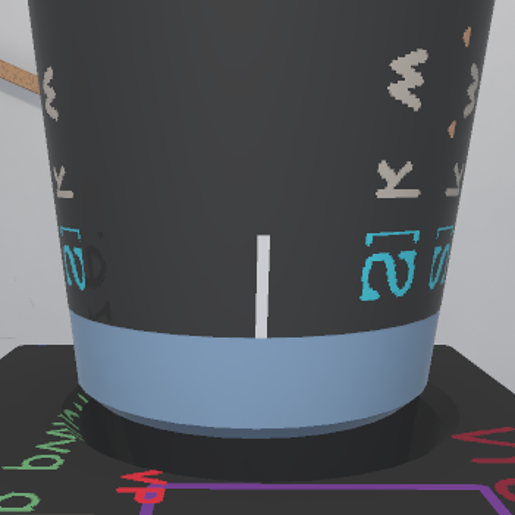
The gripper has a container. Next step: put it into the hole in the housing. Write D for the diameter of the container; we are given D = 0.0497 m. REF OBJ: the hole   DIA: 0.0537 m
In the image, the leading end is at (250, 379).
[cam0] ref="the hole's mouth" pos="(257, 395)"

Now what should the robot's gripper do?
It's lined up and straight, so push it straight in.
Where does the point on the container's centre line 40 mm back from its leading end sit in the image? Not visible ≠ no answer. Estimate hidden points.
(256, 35)
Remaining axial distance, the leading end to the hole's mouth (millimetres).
2.6 mm
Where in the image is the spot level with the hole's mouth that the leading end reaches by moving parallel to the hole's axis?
(249, 396)
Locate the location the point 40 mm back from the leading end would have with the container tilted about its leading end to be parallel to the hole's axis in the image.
(256, 35)
